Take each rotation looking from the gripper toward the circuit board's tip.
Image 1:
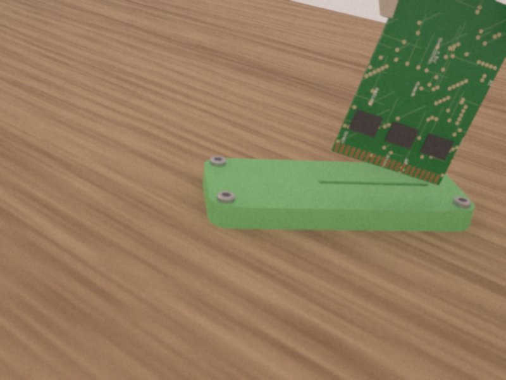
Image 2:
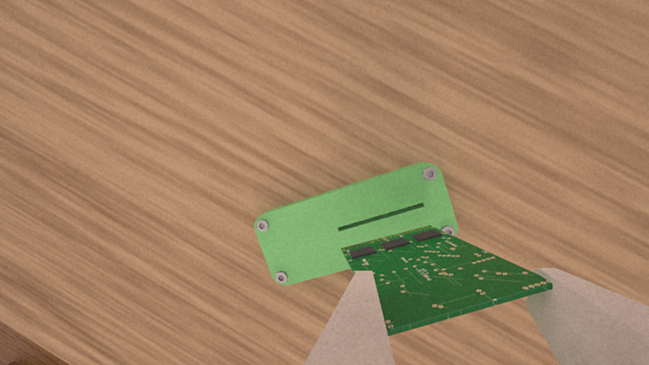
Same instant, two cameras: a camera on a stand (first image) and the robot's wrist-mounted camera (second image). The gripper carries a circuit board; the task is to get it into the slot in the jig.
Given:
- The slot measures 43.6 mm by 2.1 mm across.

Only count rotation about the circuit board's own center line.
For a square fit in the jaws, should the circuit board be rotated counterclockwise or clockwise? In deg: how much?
clockwise, 11°
